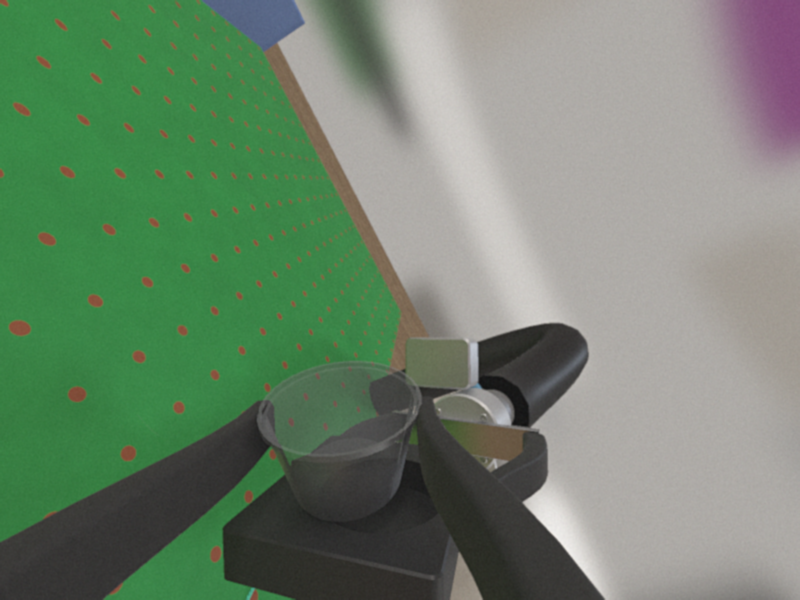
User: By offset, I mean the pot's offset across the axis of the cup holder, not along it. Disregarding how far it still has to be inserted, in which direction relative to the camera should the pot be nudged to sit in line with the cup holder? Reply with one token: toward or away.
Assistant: away

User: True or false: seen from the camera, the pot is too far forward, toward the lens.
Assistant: True

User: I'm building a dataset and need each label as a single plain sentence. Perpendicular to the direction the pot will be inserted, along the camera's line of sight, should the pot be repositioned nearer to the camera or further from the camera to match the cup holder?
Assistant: It should be repositioned further from the camera.

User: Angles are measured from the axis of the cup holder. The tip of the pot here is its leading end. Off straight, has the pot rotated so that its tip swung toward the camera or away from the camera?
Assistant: Away from the camera

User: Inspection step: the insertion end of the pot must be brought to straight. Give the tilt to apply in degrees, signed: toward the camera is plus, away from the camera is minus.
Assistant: 16°

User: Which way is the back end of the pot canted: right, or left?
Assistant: It's canted left.

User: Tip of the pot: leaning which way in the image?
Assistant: Right

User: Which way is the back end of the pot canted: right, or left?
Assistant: It's canted left.

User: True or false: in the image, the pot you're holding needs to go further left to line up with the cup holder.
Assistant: False

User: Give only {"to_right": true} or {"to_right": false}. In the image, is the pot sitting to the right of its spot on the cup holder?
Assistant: {"to_right": false}
